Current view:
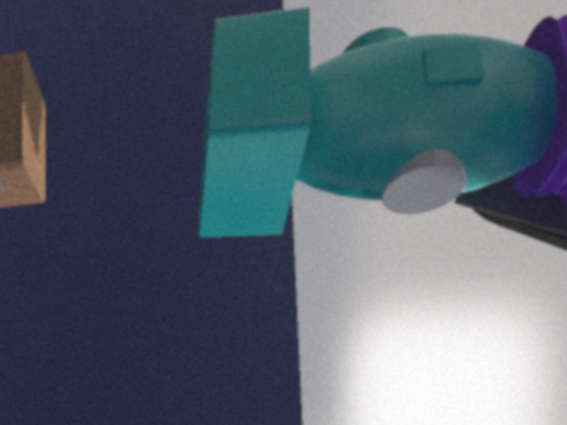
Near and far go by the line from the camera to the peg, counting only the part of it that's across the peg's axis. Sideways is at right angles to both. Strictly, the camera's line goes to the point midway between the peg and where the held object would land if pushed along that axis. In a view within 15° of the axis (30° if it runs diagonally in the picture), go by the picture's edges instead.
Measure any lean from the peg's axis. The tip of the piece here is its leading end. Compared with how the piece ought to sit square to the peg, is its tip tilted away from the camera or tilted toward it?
Away from the camera
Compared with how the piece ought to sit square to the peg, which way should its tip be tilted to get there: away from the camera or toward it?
Toward it
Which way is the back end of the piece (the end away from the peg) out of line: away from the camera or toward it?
Toward it
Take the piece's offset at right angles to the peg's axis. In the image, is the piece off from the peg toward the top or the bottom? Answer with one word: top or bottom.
bottom
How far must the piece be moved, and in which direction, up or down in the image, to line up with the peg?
4.4 mm up
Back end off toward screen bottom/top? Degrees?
Toward screen bottom, 3°
